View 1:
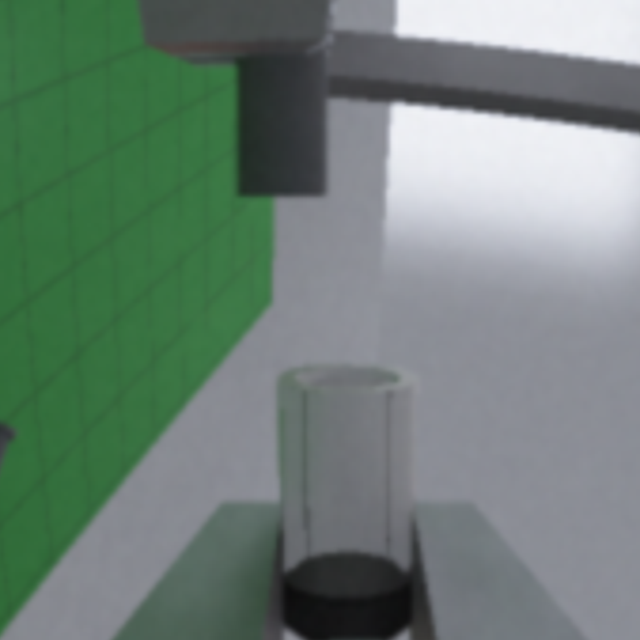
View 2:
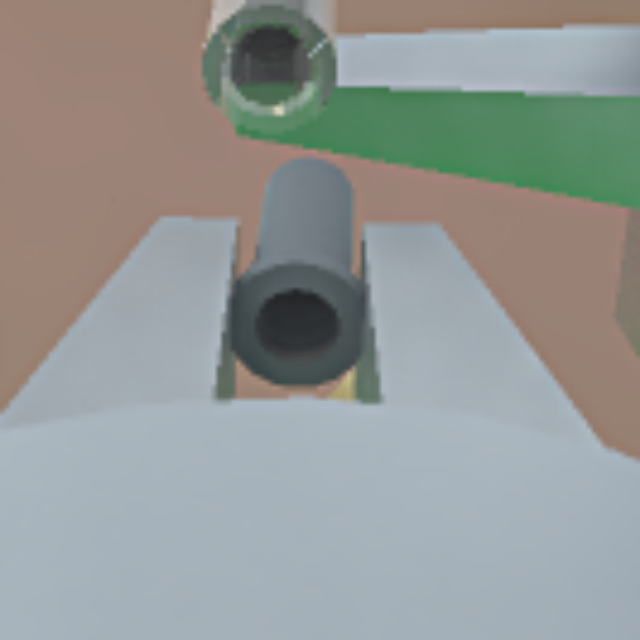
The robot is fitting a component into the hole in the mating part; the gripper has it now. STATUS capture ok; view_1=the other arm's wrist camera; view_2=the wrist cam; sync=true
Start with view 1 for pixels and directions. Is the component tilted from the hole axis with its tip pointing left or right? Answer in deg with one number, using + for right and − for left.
0
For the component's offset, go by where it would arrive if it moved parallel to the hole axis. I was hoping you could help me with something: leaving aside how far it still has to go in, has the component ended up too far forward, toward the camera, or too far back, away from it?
forward
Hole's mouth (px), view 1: (347, 376)
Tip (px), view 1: (282, 195)
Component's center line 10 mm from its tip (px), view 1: (281, 75)
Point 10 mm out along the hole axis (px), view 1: (347, 263)
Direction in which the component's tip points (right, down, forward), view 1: [0.00, 0.96, 0.28]
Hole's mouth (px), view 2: (269, 69)
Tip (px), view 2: (308, 198)
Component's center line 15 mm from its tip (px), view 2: (301, 284)
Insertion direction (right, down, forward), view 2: [0.03, -0.45, 0.89]
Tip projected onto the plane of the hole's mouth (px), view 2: (309, 126)
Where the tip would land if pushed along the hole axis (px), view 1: (283, 386)
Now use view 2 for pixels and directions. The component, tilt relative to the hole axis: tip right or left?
Right
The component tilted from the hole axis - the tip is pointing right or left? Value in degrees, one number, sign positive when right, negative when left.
2
